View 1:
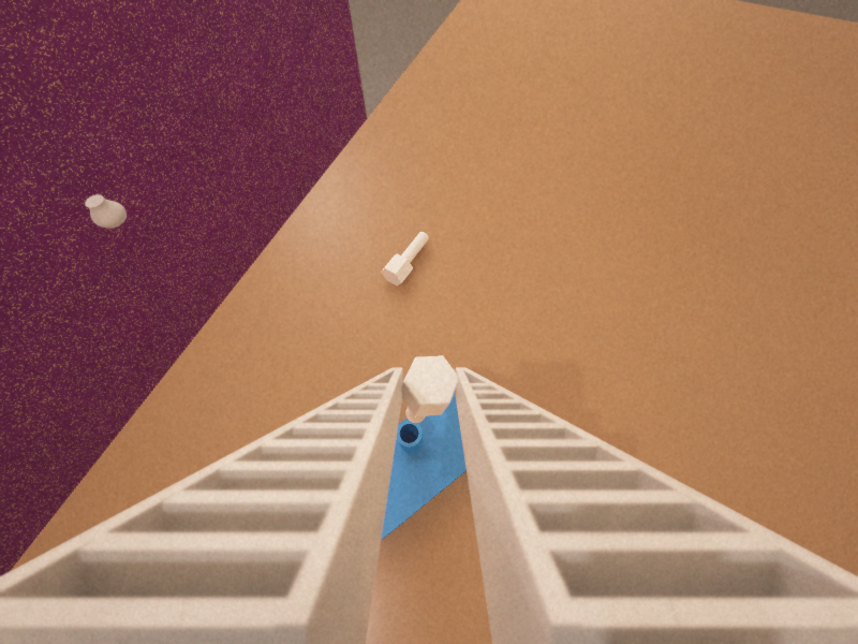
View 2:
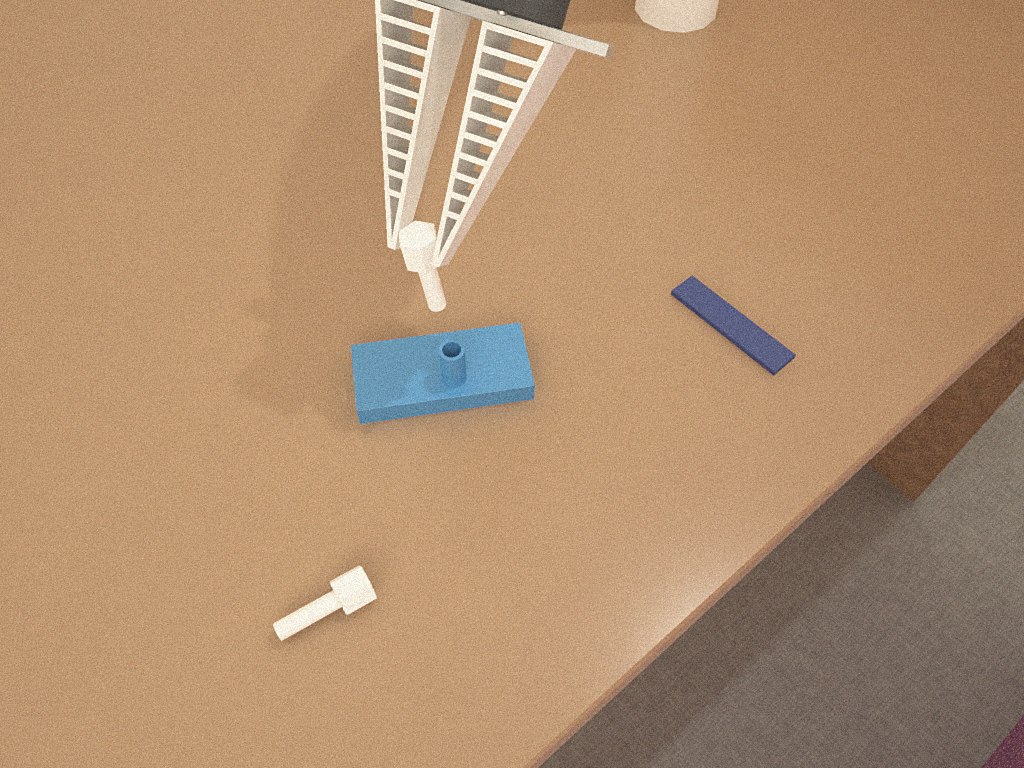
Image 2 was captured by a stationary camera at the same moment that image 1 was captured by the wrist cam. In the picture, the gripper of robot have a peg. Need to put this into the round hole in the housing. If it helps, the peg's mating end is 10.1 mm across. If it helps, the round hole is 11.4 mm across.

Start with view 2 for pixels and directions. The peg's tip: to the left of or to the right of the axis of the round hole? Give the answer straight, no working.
left

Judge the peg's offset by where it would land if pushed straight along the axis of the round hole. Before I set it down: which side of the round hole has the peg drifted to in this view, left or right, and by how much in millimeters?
Left, 5.7 millimeters
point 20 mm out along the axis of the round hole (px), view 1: (407, 426)
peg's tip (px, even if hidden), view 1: (415, 413)
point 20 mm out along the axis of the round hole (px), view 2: (449, 329)
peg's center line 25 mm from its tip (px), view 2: (428, 273)
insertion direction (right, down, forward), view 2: [-0.01, 0.56, 0.83]
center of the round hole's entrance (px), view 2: (451, 349)
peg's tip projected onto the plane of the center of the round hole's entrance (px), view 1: (417, 429)
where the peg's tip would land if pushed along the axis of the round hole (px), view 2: (442, 349)
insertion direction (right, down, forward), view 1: [0.00, 0.45, 0.89]
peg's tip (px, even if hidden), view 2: (437, 305)
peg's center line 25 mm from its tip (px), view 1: (422, 399)

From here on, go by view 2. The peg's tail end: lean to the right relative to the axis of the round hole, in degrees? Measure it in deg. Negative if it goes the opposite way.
-7

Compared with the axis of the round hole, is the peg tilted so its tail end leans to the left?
yes

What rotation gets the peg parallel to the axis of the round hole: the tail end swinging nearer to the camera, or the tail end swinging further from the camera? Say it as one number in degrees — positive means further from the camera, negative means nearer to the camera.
-4

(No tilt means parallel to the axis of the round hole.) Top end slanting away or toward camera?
away
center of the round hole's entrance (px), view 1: (409, 433)

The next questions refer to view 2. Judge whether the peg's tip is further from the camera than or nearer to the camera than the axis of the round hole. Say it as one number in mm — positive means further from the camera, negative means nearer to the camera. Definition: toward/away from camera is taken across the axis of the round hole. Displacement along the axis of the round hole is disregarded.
0.8

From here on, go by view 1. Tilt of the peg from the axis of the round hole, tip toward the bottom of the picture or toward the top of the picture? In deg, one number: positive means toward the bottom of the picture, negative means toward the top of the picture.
0

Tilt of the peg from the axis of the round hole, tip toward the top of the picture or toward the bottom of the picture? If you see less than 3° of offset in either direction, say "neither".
neither
